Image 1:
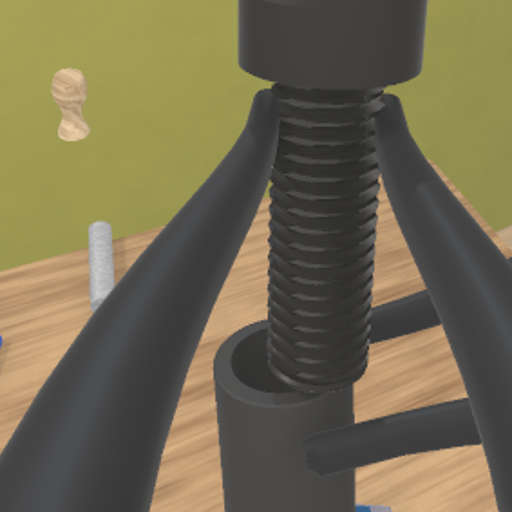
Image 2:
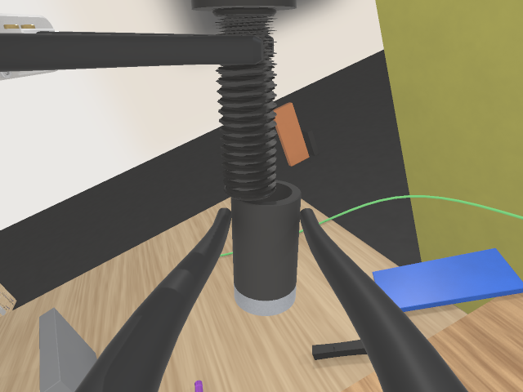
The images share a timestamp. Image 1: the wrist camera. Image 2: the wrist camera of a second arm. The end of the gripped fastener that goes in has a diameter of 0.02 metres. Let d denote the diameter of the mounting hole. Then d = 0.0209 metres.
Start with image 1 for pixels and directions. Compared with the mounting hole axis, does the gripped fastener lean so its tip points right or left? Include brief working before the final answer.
Tip at (317, 359)
50 mm back along its center line: (327, 114)
If it were straight, that would be at (308, 113)
The difference has a component of 18.6 px right
At about 5.79 px/mm, that's 18.6 / 5.79 = 3.2 mm
Its rear end leans asin(3.2 / 50) = 4° that way, so its tip points left
Answer: Left

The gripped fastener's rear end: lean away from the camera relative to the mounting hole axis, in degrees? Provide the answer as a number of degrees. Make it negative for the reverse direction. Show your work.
Tip at (317, 359)
50 mm back along its center line: (327, 114)
If it were straight, that would be at (308, 113)
The difference has a component of 0.9 px closer to the camera
At about 1.93 px/mm, that's 0.9 / 1.93 = 0.5 mm
Its rear end leans asin(0.5 / 50) = 1° that way, so its tip points farther from the camera
Answer: -1

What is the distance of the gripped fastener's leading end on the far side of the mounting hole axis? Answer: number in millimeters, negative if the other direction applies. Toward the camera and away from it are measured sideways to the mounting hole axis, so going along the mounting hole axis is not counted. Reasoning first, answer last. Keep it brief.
Image 1: tip at (317, 359), mounting hole at (283, 357)
Image 2: tip at (250, 189), mounting hole at (265, 191)
Let g be the gap along the axis, d the offset away from image 1's camera, and s the offset to the right in image 1
s ≈ 6.7 mm
In image 1 it looks -1.0 mm out along the axis: 0.8 g + 0.6 d - 0.02 s = -1.0
In image 2 it looks -6.0 mm across the axis (right is positive): 0.99 d - 0.1 s = -6.0
Solving: g = 3.0 mm, d = -5.4 mm
Answer: -5.4
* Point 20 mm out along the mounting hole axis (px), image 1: (278, 268)
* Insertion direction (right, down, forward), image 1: [0.03, 0.96, 0.28]
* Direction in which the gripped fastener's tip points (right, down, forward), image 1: [-0.03, 0.96, 0.29]
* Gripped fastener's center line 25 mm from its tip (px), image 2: (248, 123)
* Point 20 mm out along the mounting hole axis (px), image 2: (266, 141)
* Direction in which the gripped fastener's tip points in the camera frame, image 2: [0.01, 0.90, 0.45]
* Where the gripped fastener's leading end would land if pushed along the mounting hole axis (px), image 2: (250, 196)
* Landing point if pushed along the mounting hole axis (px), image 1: (317, 372)
